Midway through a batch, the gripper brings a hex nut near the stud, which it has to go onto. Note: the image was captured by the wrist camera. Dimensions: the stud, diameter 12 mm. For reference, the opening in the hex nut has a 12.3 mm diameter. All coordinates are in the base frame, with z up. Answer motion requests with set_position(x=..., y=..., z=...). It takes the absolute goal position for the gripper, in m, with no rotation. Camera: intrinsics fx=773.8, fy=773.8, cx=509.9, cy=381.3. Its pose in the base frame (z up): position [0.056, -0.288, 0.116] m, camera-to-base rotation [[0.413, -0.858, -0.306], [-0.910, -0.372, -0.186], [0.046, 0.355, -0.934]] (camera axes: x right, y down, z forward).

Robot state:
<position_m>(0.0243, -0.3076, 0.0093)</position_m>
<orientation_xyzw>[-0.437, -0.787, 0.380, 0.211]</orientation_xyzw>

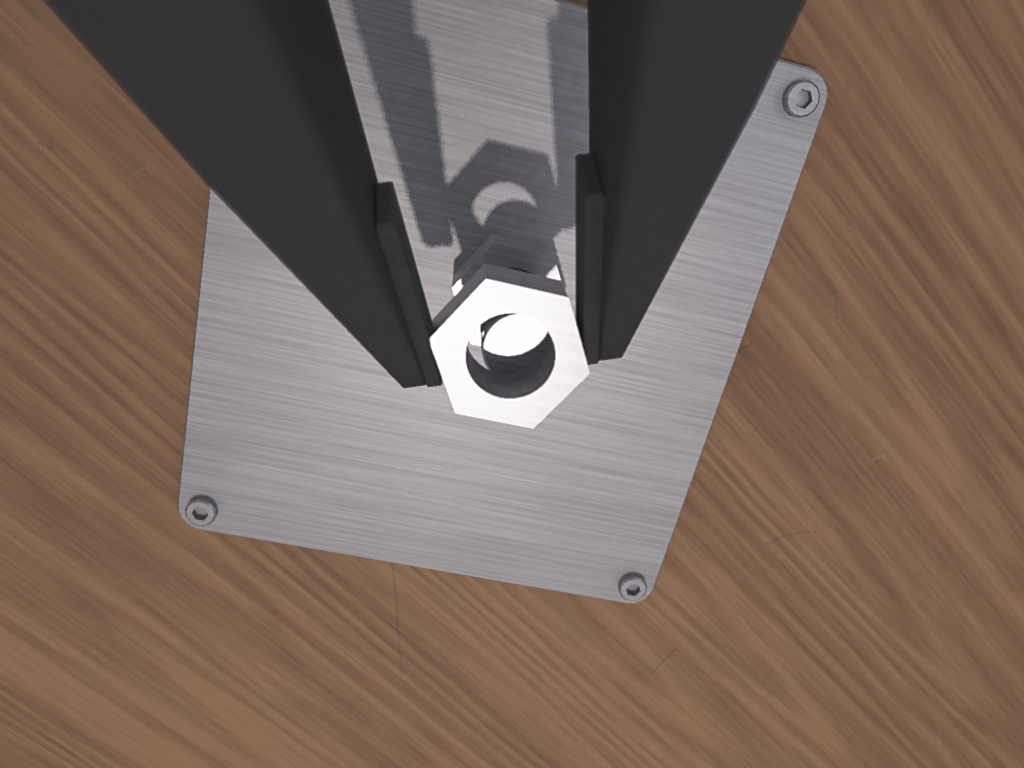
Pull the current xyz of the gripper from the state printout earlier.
(0.0243, -0.3076, 0.0093)
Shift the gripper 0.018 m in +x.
set_position(x=0.0423, y=-0.3076, z=0.0093)
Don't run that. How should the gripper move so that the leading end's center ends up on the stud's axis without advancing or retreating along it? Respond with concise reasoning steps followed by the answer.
Now at (0.0243, -0.3076, 0.0093)
Move by (-0.0015, -0.0028, 0.0000)
x: 0.0243 - 0.0015 = 0.0228
y: -0.3076 - 0.0028 = -0.3104
z: 0.0093 + 0.0000 = 0.0093
Final answer: set_position(x=0.0228, y=-0.3104, z=0.0093)
